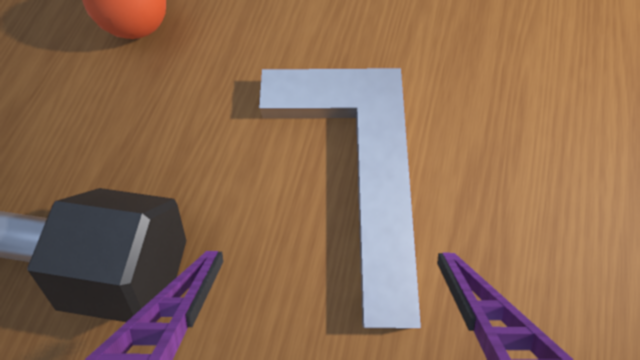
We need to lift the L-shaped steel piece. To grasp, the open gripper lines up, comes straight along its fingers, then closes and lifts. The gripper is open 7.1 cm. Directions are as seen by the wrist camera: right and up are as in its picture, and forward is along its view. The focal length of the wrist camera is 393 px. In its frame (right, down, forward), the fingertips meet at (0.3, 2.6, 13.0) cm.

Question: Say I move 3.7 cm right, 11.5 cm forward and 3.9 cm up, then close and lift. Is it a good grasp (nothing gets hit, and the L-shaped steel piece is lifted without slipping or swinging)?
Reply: Yes.

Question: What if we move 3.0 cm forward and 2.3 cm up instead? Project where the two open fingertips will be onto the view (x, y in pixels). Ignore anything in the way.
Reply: (241, 185) and (415, 186)
